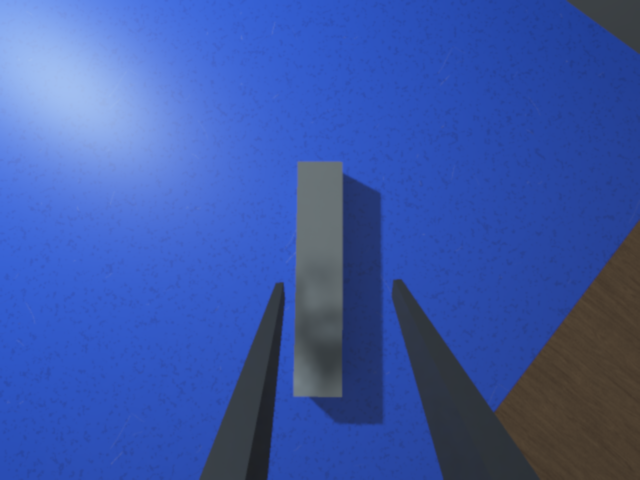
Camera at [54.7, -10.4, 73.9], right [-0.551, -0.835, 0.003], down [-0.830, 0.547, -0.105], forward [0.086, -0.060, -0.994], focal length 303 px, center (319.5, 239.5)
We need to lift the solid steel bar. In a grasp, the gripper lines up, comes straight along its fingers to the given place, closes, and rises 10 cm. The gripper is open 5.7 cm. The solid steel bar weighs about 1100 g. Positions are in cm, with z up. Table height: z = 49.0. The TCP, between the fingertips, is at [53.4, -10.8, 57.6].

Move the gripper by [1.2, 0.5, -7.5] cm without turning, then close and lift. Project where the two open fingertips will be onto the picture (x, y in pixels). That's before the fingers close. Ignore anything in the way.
[282, 274] and [355, 272]

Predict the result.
It's held firmly, and lifts cleanly.

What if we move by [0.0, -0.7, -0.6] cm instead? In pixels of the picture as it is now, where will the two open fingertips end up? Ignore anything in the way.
[297, 282] and [400, 279]

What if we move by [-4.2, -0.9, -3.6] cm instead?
[338, 335] and [427, 332]
